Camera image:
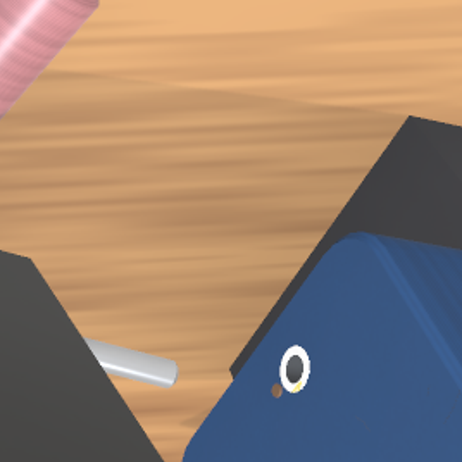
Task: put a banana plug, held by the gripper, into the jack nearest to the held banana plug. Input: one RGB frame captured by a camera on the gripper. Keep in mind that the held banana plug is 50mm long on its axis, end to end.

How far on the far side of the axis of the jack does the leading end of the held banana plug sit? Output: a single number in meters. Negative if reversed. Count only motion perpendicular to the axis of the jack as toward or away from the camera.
-0.0037
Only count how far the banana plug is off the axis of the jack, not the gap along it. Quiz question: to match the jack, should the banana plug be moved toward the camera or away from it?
Away from it
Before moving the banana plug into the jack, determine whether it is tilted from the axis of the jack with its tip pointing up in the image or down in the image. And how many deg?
6 degrees down
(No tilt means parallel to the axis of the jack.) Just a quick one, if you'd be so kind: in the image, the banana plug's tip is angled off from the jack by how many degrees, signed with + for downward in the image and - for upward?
+6°
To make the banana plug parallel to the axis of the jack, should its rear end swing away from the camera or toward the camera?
toward
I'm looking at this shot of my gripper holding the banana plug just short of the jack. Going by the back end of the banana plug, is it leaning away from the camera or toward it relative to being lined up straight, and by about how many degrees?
Away from the camera, 6°
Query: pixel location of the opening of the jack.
(294, 369)
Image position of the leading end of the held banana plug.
(174, 375)
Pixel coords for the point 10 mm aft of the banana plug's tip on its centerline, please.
(106, 358)
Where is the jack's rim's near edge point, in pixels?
(303, 370)
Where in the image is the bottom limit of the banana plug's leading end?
(172, 385)
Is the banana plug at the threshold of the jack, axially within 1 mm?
no
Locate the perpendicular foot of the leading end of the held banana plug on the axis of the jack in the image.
(164, 349)
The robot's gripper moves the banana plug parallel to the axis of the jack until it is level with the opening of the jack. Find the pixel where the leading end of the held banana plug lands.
(307, 394)
